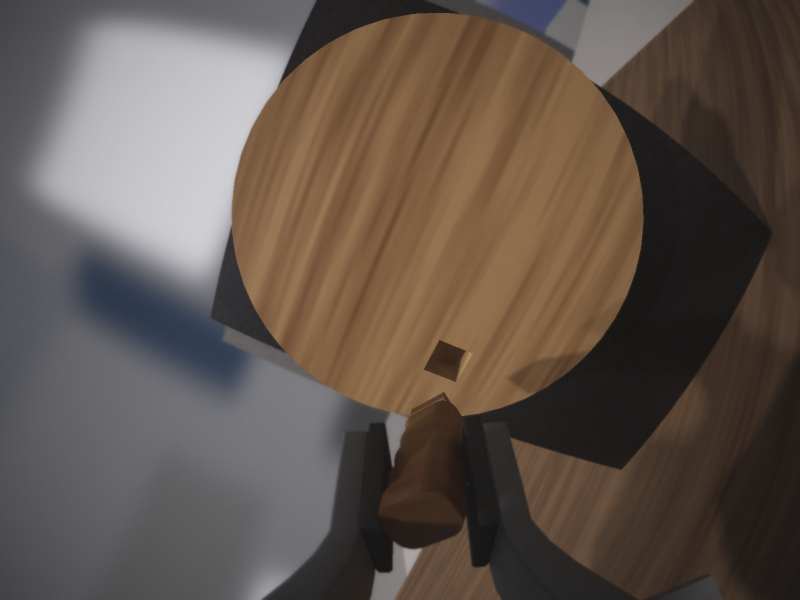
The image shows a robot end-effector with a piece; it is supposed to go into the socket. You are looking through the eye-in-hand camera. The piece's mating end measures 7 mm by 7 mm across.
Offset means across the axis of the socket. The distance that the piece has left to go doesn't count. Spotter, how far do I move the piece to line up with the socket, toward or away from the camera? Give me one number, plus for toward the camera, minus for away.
+4.4 mm

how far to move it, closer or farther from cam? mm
closer, 4.4 mm

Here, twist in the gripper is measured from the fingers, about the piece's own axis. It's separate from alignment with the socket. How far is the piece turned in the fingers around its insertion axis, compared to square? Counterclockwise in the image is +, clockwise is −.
28.8°

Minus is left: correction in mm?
2.6 mm

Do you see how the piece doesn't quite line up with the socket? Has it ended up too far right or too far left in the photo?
It's ended up too far left.

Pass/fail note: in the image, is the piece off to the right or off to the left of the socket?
Off to the left

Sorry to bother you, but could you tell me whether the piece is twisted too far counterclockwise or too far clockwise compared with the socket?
Clockwise

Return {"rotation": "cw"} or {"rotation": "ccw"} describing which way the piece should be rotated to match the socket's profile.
{"rotation": "ccw"}

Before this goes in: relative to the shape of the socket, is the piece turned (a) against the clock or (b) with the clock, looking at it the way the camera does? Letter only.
b

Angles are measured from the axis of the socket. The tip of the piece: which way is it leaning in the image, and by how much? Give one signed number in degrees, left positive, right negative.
-4.0°

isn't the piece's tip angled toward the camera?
no

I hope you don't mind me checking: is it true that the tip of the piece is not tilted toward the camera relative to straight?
Yes
